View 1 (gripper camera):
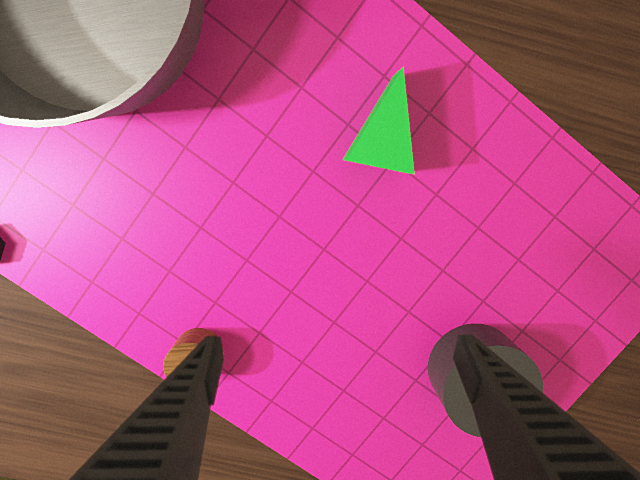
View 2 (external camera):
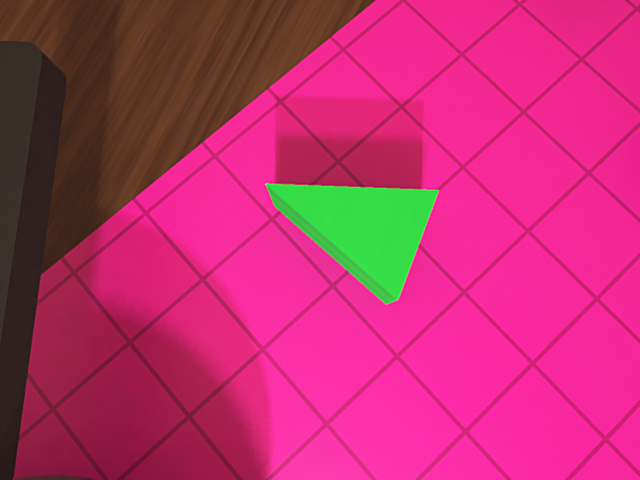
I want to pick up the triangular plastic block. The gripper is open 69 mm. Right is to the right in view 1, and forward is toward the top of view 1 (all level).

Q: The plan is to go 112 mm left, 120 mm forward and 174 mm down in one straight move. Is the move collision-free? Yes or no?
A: No
